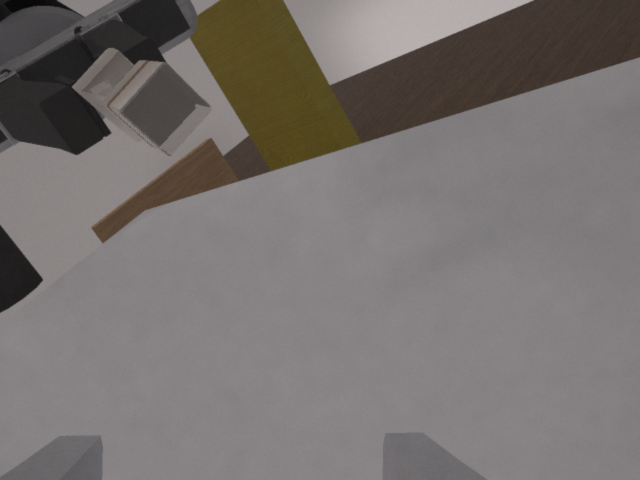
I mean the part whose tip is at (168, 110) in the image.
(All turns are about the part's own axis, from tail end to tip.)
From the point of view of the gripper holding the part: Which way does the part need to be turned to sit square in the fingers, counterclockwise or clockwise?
counterclockwise
